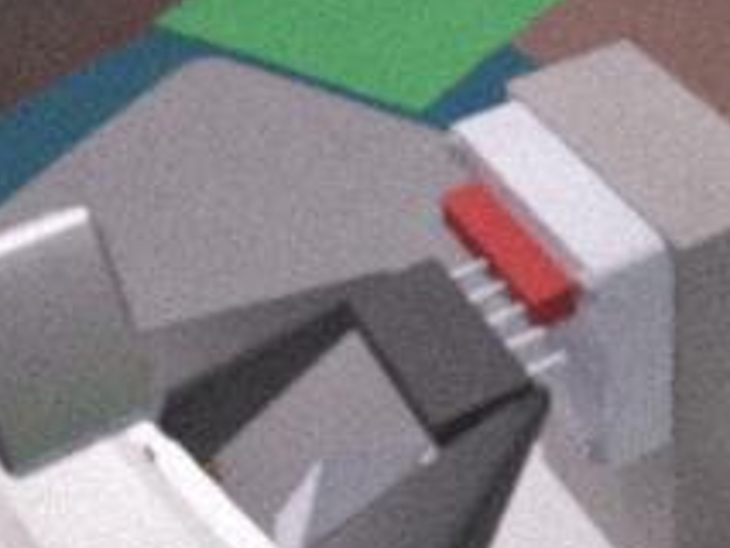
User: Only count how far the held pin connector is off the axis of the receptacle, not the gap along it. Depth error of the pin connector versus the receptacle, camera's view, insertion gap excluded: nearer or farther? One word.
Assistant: nearer
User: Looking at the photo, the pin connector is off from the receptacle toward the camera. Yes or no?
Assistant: Yes
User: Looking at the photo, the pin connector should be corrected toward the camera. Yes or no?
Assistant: No
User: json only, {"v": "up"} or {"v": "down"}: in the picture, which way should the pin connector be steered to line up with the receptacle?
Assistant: {"v": "up"}
